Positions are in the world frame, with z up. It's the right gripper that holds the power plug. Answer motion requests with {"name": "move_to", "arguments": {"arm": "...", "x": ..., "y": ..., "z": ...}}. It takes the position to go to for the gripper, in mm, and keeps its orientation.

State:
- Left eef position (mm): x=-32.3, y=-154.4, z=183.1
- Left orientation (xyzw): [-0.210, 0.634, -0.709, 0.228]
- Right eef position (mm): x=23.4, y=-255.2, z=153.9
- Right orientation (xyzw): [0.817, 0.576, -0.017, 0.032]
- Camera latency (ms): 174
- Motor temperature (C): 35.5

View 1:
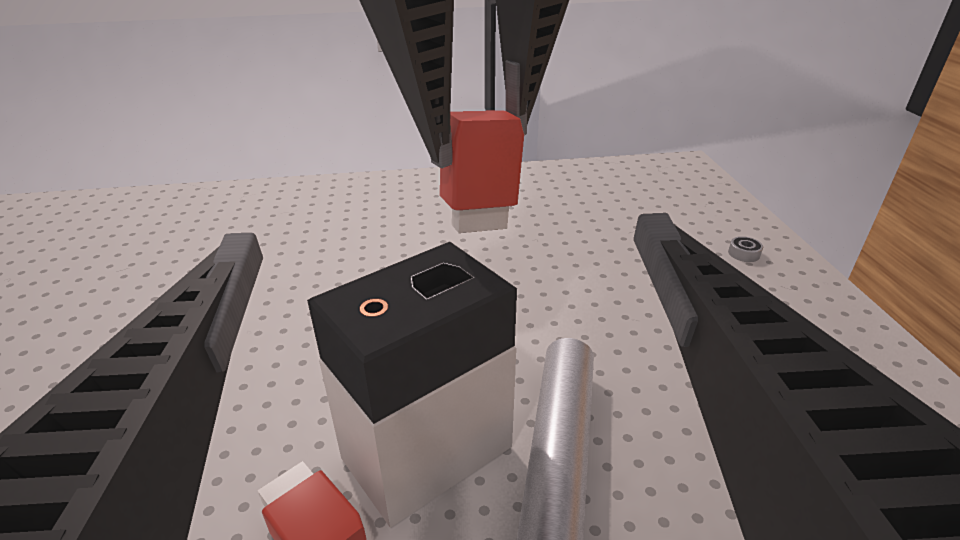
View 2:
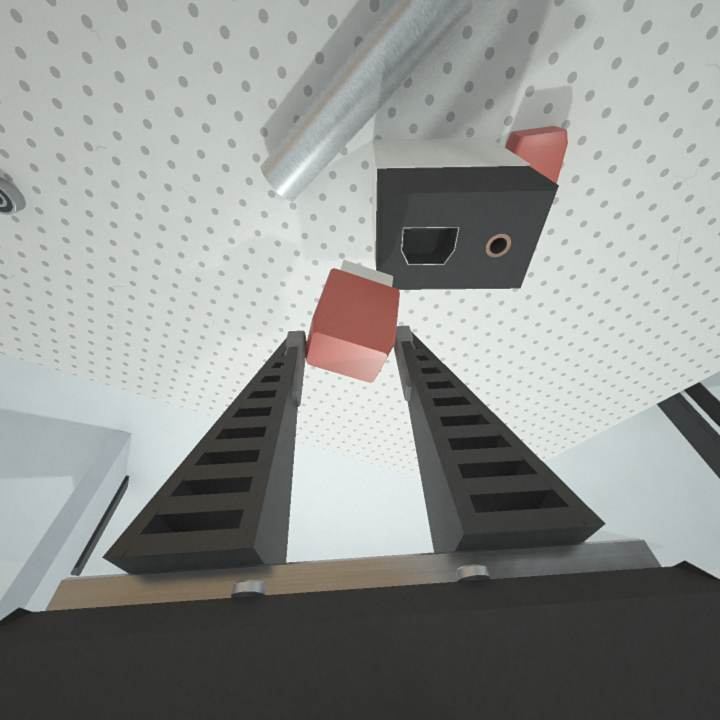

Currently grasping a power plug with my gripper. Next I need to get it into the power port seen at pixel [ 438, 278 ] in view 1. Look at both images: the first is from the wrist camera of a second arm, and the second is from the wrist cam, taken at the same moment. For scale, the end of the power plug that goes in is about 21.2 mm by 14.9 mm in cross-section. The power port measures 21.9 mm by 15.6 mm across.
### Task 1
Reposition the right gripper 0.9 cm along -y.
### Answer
{"name": "move_to", "arguments": {"arm": "right", "x": 23.4, "y": -264.2, "z": 153.9}}
